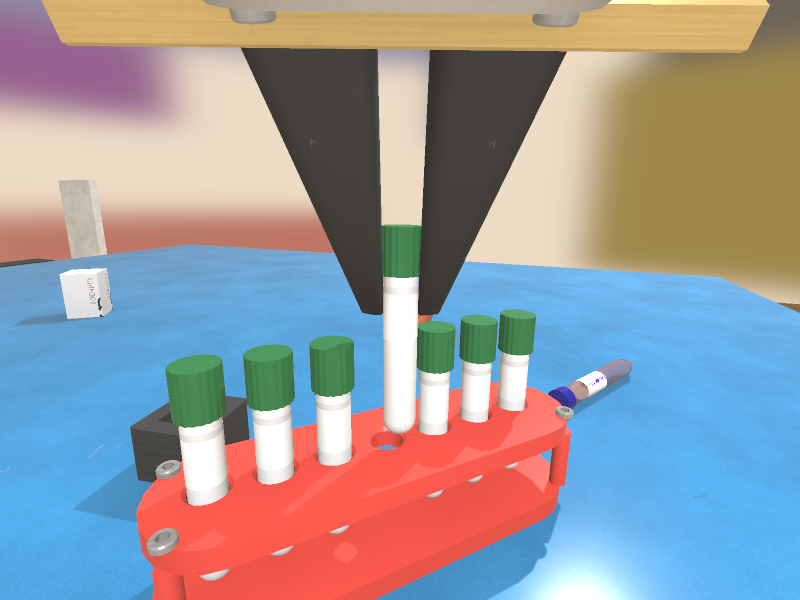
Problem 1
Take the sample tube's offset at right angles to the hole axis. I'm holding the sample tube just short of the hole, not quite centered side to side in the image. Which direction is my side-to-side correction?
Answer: Leftward.
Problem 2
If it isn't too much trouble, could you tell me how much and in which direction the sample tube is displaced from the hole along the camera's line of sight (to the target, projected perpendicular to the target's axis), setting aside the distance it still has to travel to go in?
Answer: 4 mm toward the camera
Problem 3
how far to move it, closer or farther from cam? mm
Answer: farther, 4 mm
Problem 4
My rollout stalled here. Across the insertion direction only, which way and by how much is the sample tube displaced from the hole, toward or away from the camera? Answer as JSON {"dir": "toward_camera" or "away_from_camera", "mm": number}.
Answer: {"dir": "toward_camera", "mm": 4}
